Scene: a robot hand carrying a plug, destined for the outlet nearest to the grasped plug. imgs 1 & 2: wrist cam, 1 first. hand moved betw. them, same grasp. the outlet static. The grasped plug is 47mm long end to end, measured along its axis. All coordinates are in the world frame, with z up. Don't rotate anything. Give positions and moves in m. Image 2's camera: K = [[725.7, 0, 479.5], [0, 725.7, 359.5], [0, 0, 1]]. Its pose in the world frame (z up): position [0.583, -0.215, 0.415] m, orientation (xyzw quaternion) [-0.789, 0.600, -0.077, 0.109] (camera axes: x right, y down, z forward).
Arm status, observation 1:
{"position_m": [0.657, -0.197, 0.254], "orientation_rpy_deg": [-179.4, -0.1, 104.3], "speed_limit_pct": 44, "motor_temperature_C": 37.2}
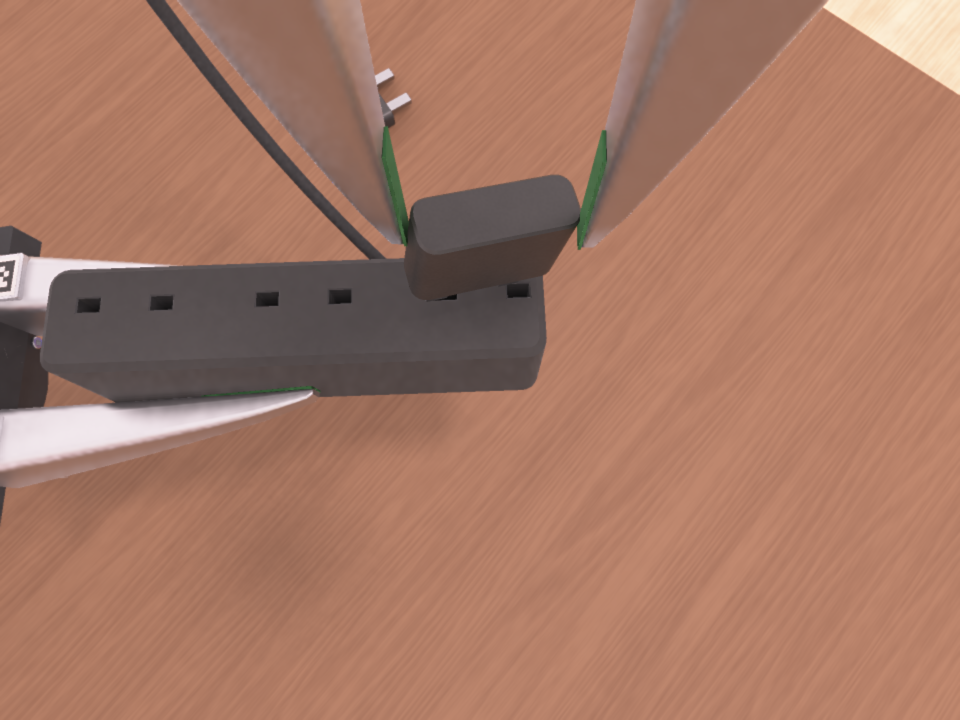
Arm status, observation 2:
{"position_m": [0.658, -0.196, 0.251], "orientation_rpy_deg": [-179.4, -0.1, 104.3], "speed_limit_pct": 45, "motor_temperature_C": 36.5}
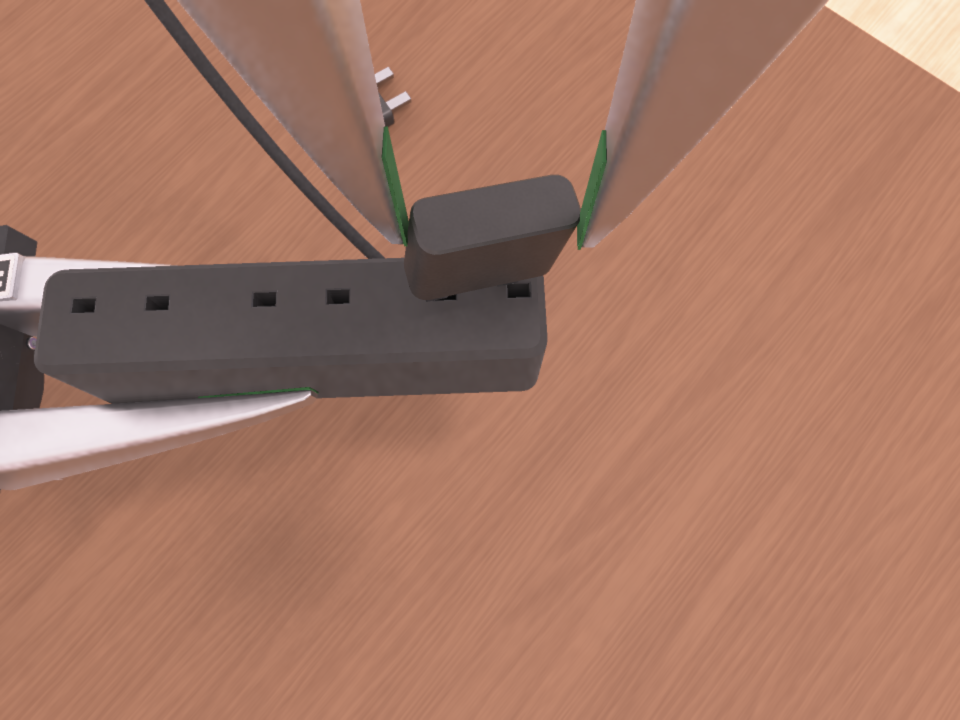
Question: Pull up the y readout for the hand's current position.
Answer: -0.196
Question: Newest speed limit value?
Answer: 45%
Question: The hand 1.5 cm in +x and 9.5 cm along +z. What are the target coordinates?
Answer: [0.673, -0.196, 0.346]
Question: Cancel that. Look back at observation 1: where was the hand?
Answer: [0.657, -0.197, 0.254]
